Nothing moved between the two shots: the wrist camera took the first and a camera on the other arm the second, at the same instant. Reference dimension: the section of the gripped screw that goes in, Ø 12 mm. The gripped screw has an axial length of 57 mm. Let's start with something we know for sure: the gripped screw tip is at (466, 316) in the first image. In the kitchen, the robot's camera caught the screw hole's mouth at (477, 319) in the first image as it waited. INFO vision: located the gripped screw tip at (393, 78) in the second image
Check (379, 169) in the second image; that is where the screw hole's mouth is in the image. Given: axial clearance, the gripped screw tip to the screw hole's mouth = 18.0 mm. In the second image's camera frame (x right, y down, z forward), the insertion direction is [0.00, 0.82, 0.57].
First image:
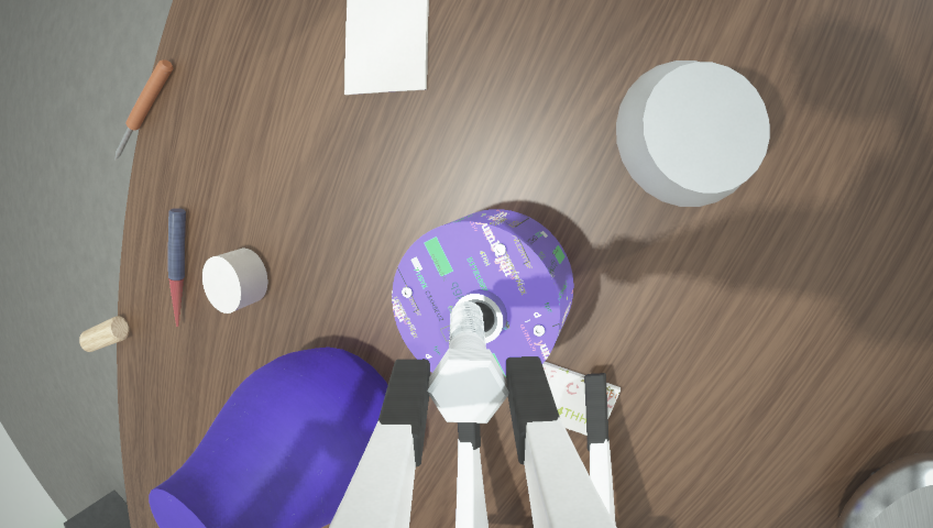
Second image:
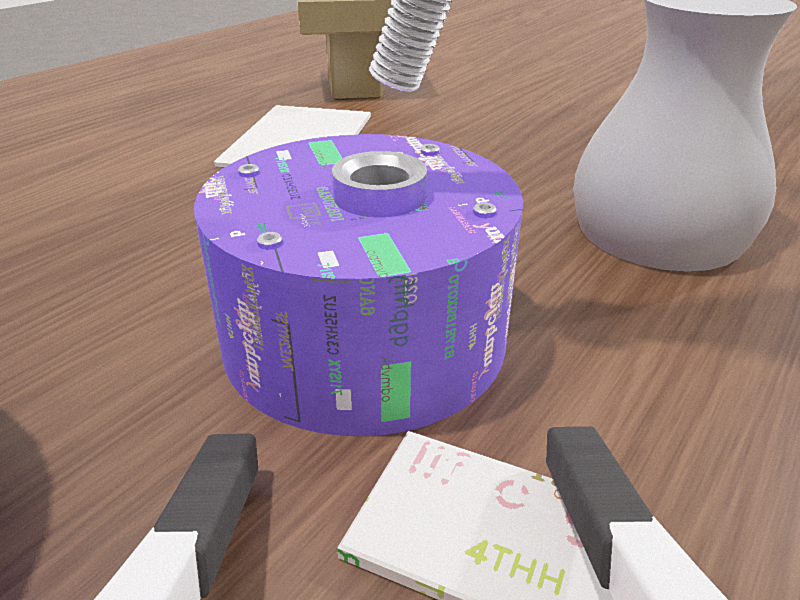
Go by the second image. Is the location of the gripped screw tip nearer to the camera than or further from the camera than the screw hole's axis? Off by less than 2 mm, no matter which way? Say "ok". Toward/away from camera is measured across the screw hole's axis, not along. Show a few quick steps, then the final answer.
The second image: tip at (393, 78), screw hole at (379, 169)
The first image: tip at (466, 316), screw hole at (477, 319)
Let g be the gap along the axis, d the offset away from the second image's camera, and s the offset to the right in the second image
s ≈ 3.4 mm
In the second image it looks 19.4 mm out along the axis: 0.92 g + 0.4 d = 19.4
In the first image it looks -3.6 mm across the axis (right is positive): -0.79 d + 0.61 s = -3.6
Solving: g = 18.0 mm, d = 7.2 mm
Final answer: Further
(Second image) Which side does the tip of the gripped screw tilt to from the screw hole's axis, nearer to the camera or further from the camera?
Further
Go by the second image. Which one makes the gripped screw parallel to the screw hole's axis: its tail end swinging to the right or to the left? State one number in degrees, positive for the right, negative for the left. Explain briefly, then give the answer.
Tip at (393, 78)
10 mm back along its center line: (409, 34)
If it were straight, that would be at (393, 30)
The difference has a component of 15.8 px to the right
At about 4.77 px/mm, that's 15.8 / 4.77 = 3.3 mm
Its tail end leans asin(3.3 / 10) = 19° that way, so its tip points to the left
Final answer: -19
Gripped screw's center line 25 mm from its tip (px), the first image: (467, 343)
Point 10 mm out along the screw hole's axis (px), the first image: (469, 327)
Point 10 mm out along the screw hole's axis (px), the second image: (378, 126)
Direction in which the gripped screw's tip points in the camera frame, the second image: [-0.34, 0.73, 0.60]
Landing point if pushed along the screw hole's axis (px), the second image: (394, 156)
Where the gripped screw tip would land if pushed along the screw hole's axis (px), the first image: (481, 301)
